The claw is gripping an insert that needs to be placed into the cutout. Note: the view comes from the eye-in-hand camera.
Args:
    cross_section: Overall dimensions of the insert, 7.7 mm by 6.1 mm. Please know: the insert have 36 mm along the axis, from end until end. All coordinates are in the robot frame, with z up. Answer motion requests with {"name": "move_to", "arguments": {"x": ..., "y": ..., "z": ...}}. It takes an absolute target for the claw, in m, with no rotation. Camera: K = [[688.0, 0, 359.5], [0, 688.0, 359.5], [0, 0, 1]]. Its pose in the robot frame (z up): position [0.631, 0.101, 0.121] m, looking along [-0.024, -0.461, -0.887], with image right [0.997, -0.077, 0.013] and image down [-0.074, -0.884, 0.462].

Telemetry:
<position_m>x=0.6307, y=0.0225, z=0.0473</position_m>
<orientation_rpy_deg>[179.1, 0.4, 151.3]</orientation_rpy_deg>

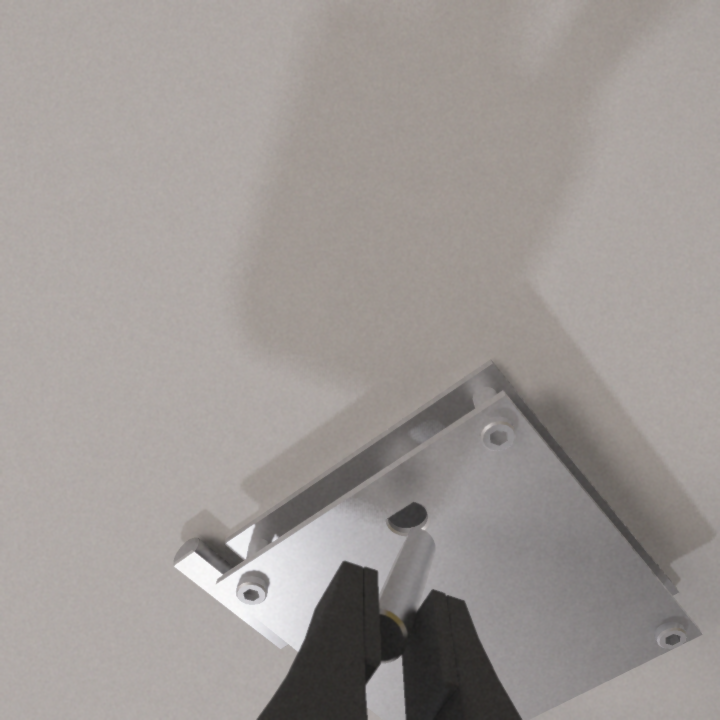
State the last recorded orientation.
[179.1, 0.4, 151.3]
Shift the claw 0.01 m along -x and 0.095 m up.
{"name": "move_to", "arguments": {"x": 0.6207, "y": 0.0225, "z": 0.1423}}
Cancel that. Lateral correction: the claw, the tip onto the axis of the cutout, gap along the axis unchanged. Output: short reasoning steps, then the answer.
Now at x=0.6307, y=0.0225, z=0.0473
Move by x=-0.0007, y=-0.0012, z=0.0000
x: 0.6307 - 0.0007 = 0.6300
y: 0.0225 - 0.0012 = 0.0213
z: 0.0473 + 0.0000 = 0.0473
Final answer: {"name": "move_to", "arguments": {"x": 0.6300, "y": 0.0213, "z": 0.0473}}
